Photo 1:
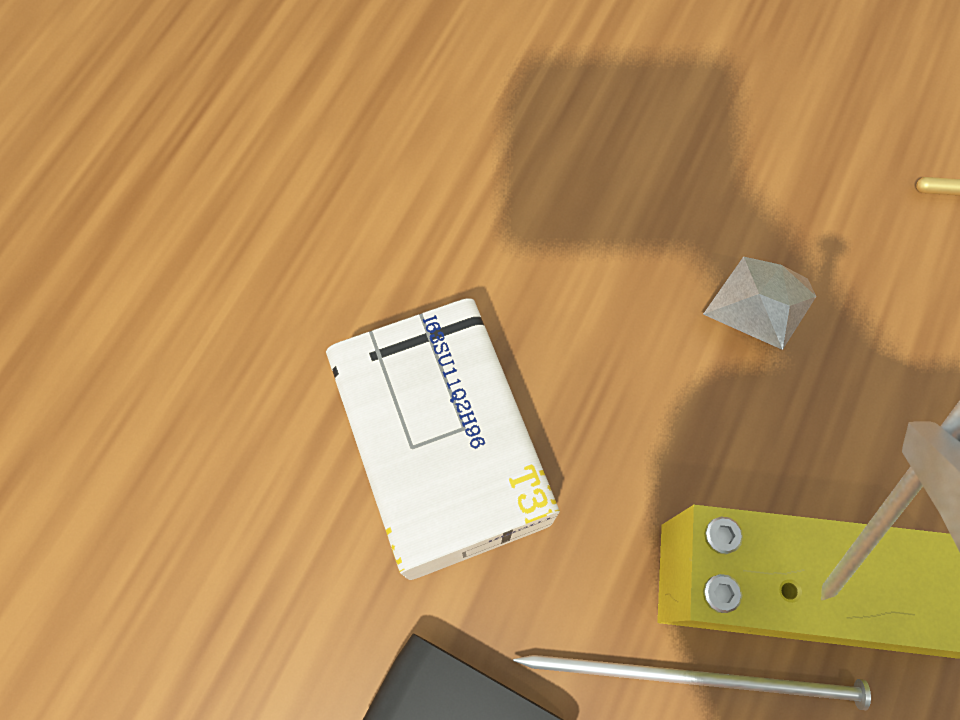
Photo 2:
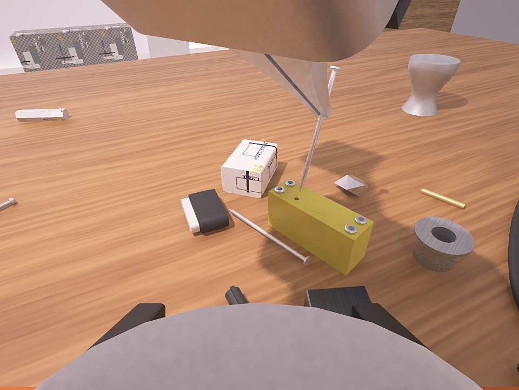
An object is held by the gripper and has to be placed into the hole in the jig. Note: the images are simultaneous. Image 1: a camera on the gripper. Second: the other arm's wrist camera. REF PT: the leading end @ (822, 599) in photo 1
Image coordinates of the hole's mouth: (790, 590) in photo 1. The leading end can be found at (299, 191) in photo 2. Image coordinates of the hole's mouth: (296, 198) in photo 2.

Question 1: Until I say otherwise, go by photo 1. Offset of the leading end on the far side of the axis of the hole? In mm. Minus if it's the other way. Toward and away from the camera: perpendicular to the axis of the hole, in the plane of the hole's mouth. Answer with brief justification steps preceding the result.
Photo 1: leading end at (822, 599), hole at (790, 590)
Photo 2: leading end at (299, 191), hole at (296, 198)
Let g be the gap along the axis, d the offset away from photo 1's camera, and s the offset downward in photo 1
s ≈ 2.1 mm
In photo 1 it looks 4.8 mm out along the axis: 0.35 g + 0.94 d - 0.02 s = 4.8
In photo 2 it looks 4.0 mm out along the axis: 0.8 g - 0.24 d - 0.55 s = 4.0
Solving: g = 7.2 mm, d = 2.5 mm
Answer: 2.5
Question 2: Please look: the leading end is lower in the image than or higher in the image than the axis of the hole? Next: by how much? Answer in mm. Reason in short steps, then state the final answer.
Leading end at (822, 599), hole at (790, 590)
Gap along the axis ≈ 7.3 mm
Pushed straight in, it lands at (806, 601)
Its miss has a component of 12.3 px toward the bottom of the picture
Scale that way ≈ 5.8 px/mm
Offset = 12.3 / 5.8 = 2.1 mm
Answer: Lower, 2.1 mm
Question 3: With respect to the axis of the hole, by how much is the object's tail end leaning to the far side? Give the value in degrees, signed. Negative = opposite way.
3
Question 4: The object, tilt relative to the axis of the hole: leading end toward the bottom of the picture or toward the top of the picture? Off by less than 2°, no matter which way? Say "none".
Down
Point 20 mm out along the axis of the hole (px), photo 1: (835, 584)
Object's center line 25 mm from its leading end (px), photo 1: (876, 529)
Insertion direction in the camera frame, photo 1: [-0.01, 0.32, 0.95]
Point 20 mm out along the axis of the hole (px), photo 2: (298, 171)
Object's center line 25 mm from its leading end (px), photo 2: (310, 152)
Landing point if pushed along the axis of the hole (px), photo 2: (298, 201)
